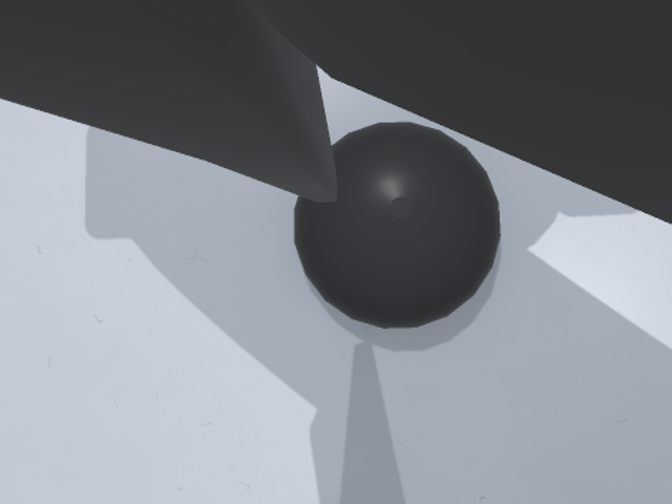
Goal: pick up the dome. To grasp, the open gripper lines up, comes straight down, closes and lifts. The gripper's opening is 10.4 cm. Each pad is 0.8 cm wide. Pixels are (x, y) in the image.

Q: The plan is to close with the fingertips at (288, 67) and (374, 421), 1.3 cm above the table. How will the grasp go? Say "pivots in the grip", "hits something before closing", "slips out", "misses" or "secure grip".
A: slips out
